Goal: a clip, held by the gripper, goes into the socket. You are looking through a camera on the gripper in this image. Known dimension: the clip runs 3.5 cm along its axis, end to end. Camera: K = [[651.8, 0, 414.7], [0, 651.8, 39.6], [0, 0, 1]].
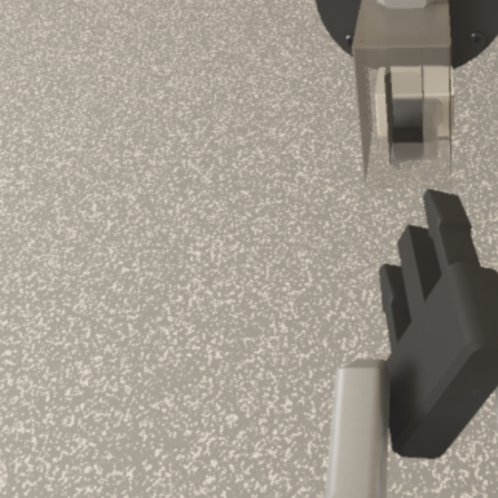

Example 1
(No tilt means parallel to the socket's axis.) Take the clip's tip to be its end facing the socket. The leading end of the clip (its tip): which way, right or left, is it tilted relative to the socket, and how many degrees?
Left, 11°

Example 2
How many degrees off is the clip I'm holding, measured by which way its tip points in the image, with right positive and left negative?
-11°

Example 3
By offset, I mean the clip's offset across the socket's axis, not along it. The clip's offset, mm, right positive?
3.6 mm

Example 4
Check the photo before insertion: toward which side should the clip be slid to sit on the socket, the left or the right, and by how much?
The left, 3.6 mm

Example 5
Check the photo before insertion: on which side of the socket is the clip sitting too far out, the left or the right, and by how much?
The right, 3.6 mm

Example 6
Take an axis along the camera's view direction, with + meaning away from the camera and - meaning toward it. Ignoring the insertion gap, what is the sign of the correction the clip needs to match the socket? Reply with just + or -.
-

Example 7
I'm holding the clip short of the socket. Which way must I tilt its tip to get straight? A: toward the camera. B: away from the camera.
B

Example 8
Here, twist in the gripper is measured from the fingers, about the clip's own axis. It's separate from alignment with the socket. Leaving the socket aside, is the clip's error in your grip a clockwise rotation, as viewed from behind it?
Yes

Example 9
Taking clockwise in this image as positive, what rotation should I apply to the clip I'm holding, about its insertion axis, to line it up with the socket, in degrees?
-27°

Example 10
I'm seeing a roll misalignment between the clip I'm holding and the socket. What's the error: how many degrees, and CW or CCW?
27° CW

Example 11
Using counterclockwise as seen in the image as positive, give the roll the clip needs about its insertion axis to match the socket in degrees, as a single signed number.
27
